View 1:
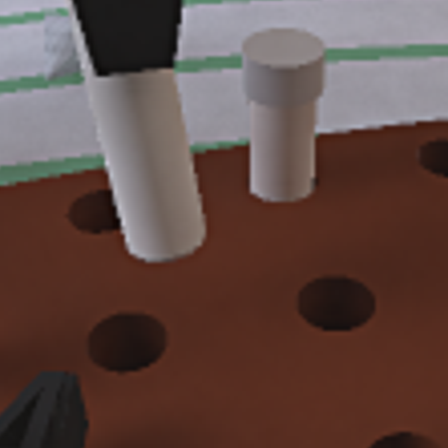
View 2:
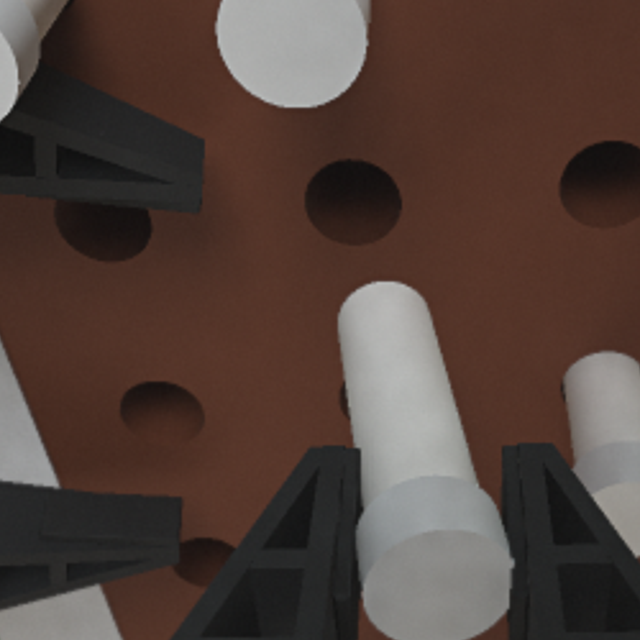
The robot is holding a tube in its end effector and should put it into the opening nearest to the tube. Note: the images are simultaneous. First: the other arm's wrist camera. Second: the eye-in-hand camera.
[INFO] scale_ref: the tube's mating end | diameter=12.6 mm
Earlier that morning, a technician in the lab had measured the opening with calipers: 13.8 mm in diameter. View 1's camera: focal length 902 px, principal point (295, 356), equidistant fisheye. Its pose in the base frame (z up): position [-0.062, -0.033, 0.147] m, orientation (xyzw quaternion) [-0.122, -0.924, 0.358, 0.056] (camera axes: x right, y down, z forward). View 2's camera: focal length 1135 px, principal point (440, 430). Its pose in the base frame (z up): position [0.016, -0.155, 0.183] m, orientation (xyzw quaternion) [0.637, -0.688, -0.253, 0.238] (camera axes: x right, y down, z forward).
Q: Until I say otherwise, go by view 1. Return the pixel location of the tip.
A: (167, 241)
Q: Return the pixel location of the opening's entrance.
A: (127, 341)
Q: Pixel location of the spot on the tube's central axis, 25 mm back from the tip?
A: (134, 98)
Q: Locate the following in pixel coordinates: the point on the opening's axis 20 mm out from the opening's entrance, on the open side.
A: (111, 249)
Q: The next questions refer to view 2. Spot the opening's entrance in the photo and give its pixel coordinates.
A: (353, 203)
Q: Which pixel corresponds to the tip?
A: (383, 319)
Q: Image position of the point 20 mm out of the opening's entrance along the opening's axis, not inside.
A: (344, 281)
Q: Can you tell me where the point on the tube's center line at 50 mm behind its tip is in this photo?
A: (433, 559)
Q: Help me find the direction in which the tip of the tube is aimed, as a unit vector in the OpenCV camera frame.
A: [-0.14, -0.56, 0.82]
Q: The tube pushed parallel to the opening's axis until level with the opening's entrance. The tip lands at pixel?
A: (387, 255)
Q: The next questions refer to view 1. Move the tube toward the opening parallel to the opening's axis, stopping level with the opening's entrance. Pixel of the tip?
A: (175, 315)
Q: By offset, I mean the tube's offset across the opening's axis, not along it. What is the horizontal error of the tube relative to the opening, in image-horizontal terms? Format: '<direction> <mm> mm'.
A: right 8.7 mm
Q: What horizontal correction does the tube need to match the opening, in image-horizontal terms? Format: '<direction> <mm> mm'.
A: left 8.7 mm
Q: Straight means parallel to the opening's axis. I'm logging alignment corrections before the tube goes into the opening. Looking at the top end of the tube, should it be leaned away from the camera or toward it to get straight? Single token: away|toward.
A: toward
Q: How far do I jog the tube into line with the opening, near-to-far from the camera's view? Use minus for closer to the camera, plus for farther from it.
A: -4.4 mm
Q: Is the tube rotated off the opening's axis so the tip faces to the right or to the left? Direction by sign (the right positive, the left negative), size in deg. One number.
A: 6
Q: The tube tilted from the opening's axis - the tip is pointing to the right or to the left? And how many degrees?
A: right, 6 degrees
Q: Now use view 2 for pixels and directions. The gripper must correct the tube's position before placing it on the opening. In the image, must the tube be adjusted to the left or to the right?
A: To the left
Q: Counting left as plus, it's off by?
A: -5.5 mm
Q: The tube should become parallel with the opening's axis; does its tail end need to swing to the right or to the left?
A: left
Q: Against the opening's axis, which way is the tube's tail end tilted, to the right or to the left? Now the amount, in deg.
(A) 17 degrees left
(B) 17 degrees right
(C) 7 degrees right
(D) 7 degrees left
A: C
